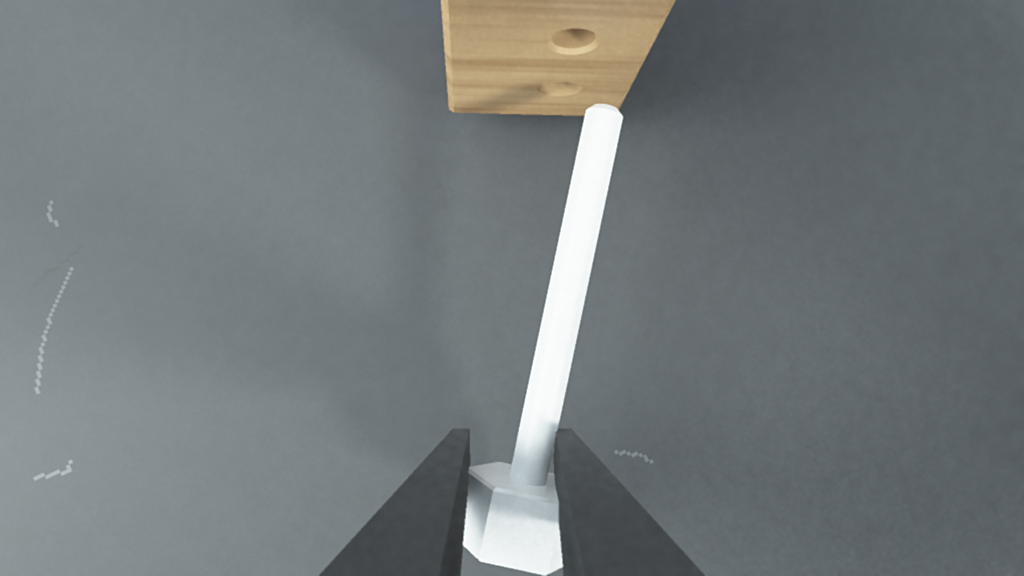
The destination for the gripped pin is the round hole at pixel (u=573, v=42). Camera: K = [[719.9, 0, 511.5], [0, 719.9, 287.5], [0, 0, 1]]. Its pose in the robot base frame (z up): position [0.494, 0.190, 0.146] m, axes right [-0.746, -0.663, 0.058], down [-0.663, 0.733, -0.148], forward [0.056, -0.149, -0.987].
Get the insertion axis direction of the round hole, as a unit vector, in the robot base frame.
[0.66, -0.75, 0.00]
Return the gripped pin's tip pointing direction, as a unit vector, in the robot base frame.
[0.50, -0.86, 0.14]
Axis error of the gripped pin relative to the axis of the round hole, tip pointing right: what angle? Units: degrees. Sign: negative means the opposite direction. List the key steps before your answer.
Tip at (605, 107)
50 mm back along its center line: (545, 397)
If it were straight, that would be at (611, 406)
The difference has a component of 66.7 px left
At about 6.12 px/mm, that's 66.7 / 6.12 = 10.9 mm
Its tail end leans asin(10.9 / 50) = 13° that way, so its tip points right
Answer: 13
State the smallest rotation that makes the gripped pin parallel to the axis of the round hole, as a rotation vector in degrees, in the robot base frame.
[6, 5, 11]
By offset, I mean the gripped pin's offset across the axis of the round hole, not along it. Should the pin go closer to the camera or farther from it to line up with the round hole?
Closer
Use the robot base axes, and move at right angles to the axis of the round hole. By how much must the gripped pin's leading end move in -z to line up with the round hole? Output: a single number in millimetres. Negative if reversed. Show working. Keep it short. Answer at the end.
Move right ≈ -5.1 mm, along [-0.74, -0.65, 0.17]
Move away from the camera ≈ -9.3 mm, along [-0.13, -0.11, -0.99]
z: -5.1 × 0.17 + -9.3 × -0.99 = 8.3 mm
Answer: -8.3
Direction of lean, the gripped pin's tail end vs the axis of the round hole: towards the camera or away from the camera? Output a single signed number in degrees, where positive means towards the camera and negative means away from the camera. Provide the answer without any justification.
-6
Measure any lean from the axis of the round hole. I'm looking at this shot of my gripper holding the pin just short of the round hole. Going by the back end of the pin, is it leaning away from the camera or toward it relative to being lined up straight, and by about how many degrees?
Away from the camera, 6°
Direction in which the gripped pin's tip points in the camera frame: [0.21, -0.98, 0.02]
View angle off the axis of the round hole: 63°
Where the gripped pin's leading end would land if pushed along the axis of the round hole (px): (604, 66)
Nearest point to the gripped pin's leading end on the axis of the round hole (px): (573, 86)
